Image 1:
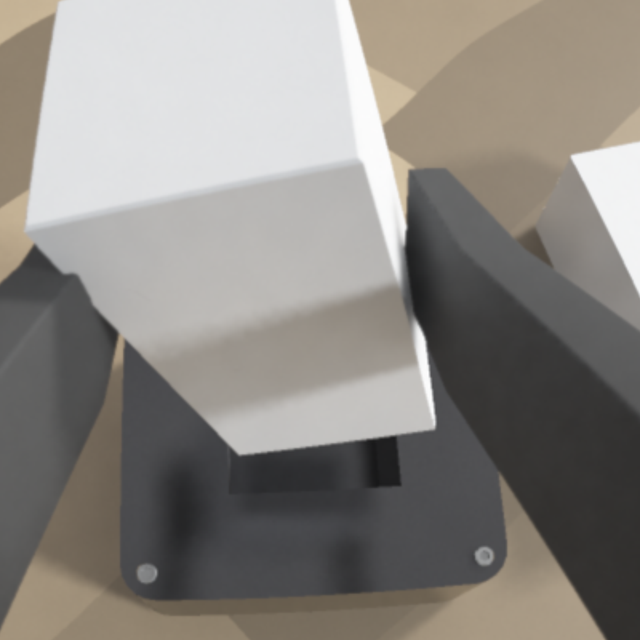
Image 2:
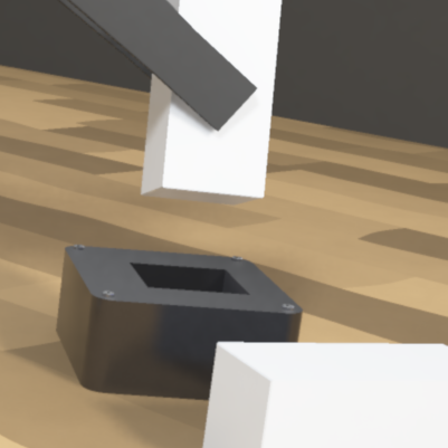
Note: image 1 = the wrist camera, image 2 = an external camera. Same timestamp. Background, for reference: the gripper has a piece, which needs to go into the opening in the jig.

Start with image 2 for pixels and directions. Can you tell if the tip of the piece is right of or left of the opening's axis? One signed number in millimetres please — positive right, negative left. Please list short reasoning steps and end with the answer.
Tip at (200, 196), opening at (187, 278)
Gap along the axis ≈ 29.9 mm
Pushed straight in, it lands at (189, 279)
Its miss has a component of 1.4 px right
Scale that way ≈ 2.88 px/mm
Offset = 1.4 / 2.88 = 0.5 mm
Answer: +0.5
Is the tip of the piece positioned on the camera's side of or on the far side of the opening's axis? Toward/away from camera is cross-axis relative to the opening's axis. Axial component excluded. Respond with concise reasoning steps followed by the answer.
Image 2: tip at (200, 196), opening at (187, 278)
Image 1: tip at (329, 352), opening at (310, 409)
Let g be the gap along the axis, d the offset away from image 2's camera, and s the offset to the right in image 2
s ≈ 0.5 mm
In image 2 it looks 28.8 mm out along the axis: 0.97 g + 0.23 d = 28.8
In image 1 it looks 1.4 mm across the axis (right is positive): -1.0 d = 1.4
Solving: g = 30.0 mm, d = -1.4 mm
Answer: Camera's side
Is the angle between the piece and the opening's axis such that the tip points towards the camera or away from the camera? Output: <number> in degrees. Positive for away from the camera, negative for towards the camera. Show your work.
If it were straight, the piece would be seen about 80° from end-on
It's seen about 96° from end-on
Its rear end leans 96 - 80 = 16° away from the camera, so its tip points towards the camera
Answer: -16
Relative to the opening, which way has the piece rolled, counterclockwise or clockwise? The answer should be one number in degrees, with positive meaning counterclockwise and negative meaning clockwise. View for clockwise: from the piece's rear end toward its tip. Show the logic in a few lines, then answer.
Across its tip, its midline runs from (151, 191) to (248, 201)
Matched to the opening, that would run from (151, 191) to (248, 201)
So it's rolled about 0°
Answer: 0
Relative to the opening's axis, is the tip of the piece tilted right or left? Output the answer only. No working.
Right
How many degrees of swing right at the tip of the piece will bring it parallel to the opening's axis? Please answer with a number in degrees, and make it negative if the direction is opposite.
-2
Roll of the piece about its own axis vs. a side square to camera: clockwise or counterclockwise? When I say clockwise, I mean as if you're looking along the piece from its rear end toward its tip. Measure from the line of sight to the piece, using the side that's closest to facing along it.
Counterclockwise
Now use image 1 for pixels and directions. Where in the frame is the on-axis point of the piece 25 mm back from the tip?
(297, 288)
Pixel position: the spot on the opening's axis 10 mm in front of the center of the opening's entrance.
(313, 392)
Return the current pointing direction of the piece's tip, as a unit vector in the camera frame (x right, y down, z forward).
[0.30, 0.45, 0.84]
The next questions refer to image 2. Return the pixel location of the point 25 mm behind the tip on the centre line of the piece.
(206, 125)
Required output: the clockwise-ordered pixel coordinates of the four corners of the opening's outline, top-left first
(129, 262), (225, 269), (250, 294), (147, 287)
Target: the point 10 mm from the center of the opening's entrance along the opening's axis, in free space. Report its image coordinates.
(191, 250)
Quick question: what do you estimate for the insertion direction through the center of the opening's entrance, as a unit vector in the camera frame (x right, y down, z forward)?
[-0.08, 0.97, 0.23]
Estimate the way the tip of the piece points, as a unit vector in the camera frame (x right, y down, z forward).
[-0.10, 0.99, -0.04]
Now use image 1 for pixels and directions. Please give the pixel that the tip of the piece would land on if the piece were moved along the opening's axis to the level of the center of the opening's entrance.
(317, 408)
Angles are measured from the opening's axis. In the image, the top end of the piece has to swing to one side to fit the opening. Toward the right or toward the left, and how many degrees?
Toward the right, 16°
